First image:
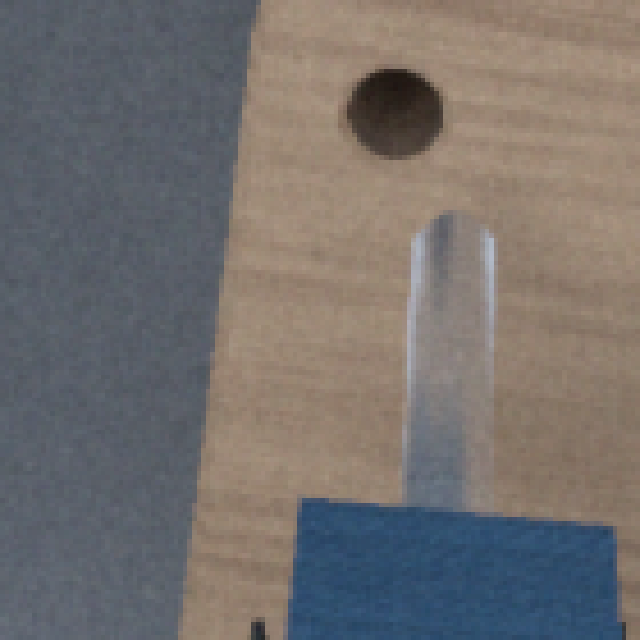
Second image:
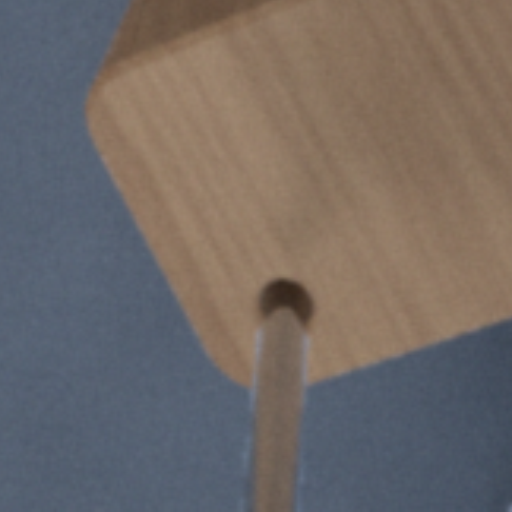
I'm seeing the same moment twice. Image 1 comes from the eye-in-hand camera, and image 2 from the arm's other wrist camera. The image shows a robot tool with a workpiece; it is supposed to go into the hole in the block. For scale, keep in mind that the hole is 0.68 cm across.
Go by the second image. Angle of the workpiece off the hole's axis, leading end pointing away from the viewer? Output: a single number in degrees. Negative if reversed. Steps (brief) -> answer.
Leading end at x=283, y=319
20 mm back along its center line: x=273, y=467
If it were straight, that would be at x=252, y=485
The difference has a component of 21.9 px toward the viewer
At about 8.93 px/mm, that's 21.9 / 8.93 = 2.5 mm
Its back end leans asin(2.5 / 20) = 7° that way, so its leading end points away from the viewer
So: 7

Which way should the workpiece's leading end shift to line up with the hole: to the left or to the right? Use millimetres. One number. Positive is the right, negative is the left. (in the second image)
-0.1

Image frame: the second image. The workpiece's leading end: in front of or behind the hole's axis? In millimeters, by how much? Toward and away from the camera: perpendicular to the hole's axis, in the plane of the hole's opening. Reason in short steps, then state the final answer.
The second image: leading end at x=283, y=319, hole at x=285, y=308
The first image: leading end at x=455, y=227, hole at x=395, y=117
Let g be the gap along the axis, d the offset away from the second image's camera, and s the offset to the right in the second image
s ≈ 0.1 mm
In the second image it looks 1.0 mm out along the axis: 0.68 g + 0.74 d = 1.0
In the first image it looks 6.6 mm out along the axis: 0.34 g - 0.55 d + 0.77 s = 6.6
Solving: g = 8.6 mm, d = -6.5 mm
So: 6.5 mm in front

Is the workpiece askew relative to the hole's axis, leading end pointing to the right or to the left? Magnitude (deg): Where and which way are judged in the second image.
5° left
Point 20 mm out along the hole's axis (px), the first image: x=376, y=221
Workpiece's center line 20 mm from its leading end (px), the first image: x=450, y=387
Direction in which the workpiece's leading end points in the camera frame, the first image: [-0.02, -0.55, 0.83]
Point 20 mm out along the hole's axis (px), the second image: x=256, y=462
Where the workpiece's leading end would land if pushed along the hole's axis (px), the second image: x=295, y=260
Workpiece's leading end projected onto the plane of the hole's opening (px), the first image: x=460, y=182

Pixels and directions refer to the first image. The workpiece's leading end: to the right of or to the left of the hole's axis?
Right

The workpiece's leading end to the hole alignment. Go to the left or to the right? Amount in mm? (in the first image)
5.2 mm left

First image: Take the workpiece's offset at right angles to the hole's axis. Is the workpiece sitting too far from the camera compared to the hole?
Yes
